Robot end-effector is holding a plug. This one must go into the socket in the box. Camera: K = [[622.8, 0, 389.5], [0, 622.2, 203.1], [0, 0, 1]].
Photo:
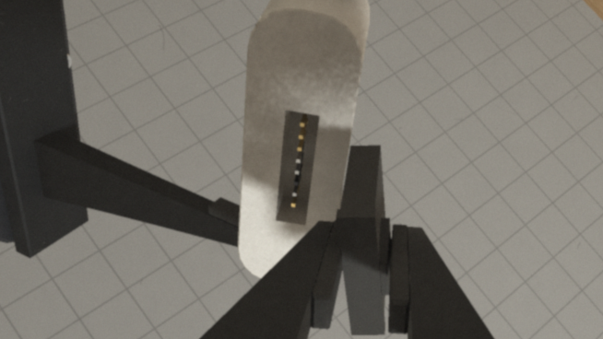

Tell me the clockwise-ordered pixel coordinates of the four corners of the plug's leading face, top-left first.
(350, 144), (380, 144), (387, 248), (361, 248)
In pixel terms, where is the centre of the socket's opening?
(296, 171)
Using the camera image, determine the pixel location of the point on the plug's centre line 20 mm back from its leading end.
(362, 279)
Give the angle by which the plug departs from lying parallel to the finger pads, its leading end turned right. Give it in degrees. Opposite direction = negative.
0
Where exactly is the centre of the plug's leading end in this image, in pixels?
(370, 199)
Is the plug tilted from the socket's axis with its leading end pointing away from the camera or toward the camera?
toward
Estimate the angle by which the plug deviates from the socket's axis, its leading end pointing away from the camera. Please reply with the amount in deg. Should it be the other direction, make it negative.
-2
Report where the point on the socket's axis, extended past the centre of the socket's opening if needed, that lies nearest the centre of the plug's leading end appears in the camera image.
(292, 183)
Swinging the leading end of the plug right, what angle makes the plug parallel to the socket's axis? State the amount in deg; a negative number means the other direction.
0
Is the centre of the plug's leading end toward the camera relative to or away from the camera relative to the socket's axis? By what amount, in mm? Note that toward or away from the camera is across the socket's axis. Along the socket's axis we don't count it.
0 mm
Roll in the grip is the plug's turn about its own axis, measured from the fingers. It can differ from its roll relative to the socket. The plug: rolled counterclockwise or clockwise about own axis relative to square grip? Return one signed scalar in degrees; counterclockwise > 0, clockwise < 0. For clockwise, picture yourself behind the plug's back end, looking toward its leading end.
+6
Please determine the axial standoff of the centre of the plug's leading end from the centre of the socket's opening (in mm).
4 mm
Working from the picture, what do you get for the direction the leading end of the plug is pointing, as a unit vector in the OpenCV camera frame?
[0.04, -0.61, 0.80]
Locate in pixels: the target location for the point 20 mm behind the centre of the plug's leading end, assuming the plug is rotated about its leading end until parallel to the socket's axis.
(363, 275)
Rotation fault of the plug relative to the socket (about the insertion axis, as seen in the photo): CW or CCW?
CCW
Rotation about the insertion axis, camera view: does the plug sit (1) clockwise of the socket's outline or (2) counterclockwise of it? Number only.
2
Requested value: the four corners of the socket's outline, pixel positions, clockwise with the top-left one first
(285, 109), (319, 115), (305, 225), (275, 220)
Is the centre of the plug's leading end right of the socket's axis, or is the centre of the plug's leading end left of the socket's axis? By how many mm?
right, 14 mm
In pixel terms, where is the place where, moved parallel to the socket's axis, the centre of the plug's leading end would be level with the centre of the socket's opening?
(371, 187)
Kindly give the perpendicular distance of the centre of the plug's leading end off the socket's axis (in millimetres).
14 mm
